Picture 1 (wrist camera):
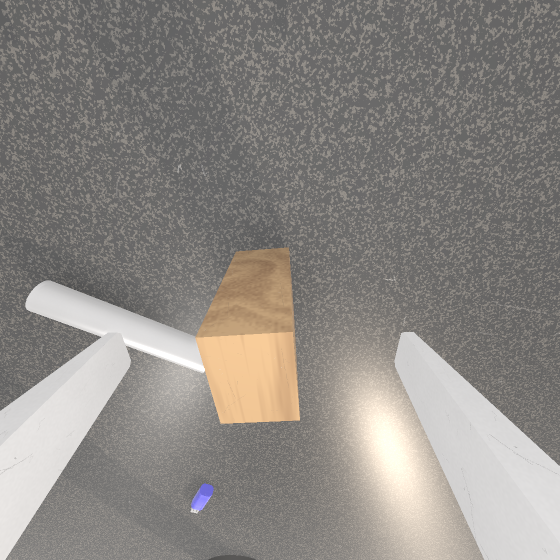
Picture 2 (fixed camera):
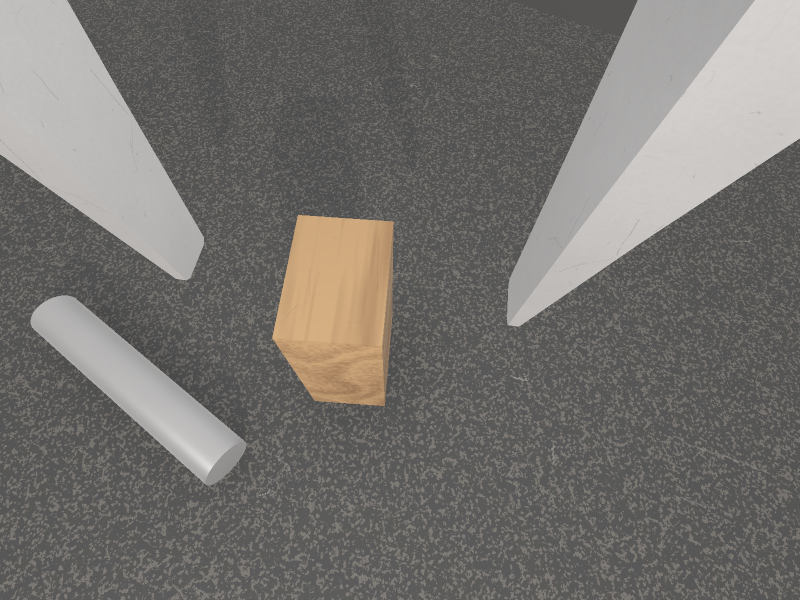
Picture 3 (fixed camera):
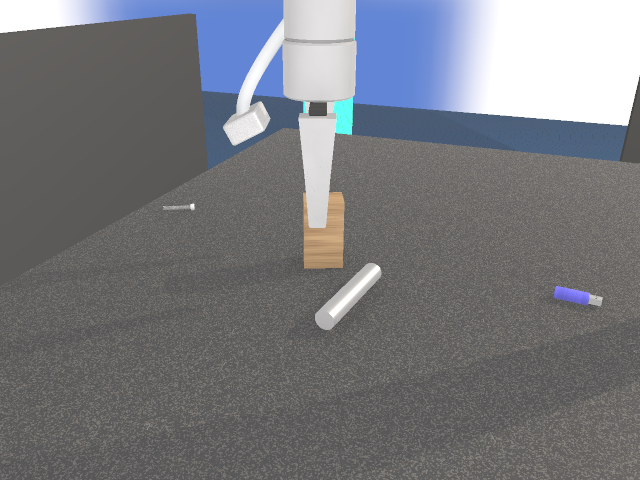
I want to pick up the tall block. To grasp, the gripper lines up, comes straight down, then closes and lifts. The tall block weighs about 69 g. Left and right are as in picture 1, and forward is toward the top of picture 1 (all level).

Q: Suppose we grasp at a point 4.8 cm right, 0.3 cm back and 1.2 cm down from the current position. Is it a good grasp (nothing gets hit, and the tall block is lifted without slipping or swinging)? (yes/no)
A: no
